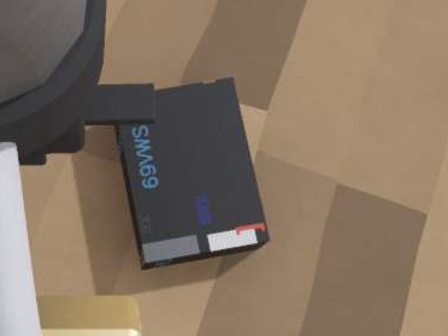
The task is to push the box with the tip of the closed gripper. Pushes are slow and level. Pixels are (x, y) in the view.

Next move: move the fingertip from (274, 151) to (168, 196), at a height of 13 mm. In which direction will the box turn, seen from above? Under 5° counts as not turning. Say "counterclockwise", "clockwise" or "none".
clockwise
